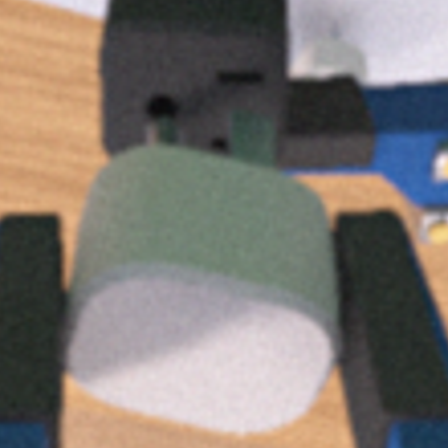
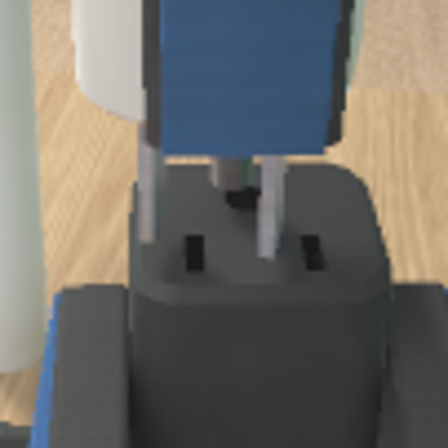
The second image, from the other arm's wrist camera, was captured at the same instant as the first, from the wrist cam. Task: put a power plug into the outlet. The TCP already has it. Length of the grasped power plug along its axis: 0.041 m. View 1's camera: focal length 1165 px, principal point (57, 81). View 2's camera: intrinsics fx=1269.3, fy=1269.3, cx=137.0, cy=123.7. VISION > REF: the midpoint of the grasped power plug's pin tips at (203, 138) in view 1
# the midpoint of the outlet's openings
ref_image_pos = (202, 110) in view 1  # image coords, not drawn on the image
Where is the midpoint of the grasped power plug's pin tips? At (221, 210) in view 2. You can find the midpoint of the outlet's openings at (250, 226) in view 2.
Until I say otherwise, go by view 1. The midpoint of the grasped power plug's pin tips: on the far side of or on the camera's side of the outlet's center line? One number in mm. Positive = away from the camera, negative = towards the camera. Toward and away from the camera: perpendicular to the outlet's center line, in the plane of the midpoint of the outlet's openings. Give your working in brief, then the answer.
View 1: leading end at (203, 138), outlet at (202, 110)
View 2: leading end at (221, 210), outlet at (250, 226)
Let g be the gap along the axis, d the offset away from view 1's camera, and s the offset to the right in view 1
s ≈ 0.4 mm
In view 1 it looks 4.1 mm out along the axis: 0.62 g + 0.78 d = 4.1
In view 2 it looks 1.6 mm out along the axis: 0.84 g - 0.05 d - 0.55 s = 1.6
Solving: g = 2.4 mm, d = 3.4 mm
Answer: 3.4
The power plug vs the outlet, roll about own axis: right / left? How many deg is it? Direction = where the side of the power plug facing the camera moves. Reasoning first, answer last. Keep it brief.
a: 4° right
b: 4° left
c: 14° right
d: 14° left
Across its leading end, its midline runs from (150, 125) to (257, 151)
Matched to the outlet, that would run from (148, 135) to (260, 140)
So it's rolled about 14° right
Answer: c
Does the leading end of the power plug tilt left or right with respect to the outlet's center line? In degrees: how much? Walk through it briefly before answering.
Leading end at (203, 138)
30 mm back along its center line: (199, 289)
If it were straight, that would be at (197, 289)
The difference has a component of 1.4 px right
At about 7.92 px/mm, that's 1.4 / 7.92 = 0.2 mm
Its back end leans asin(0.2 / 30) = 0° that way
Answer: 0°
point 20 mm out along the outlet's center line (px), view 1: (198, 202)
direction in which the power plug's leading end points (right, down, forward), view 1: [0.12, -0.60, 0.79]
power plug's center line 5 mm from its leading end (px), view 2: (221, 171)
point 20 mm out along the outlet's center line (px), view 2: (255, 64)
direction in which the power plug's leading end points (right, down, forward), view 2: [0.02, 0.87, 0.49]
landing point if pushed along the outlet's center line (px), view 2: (220, 229)
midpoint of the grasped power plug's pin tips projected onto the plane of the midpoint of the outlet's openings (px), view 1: (204, 127)
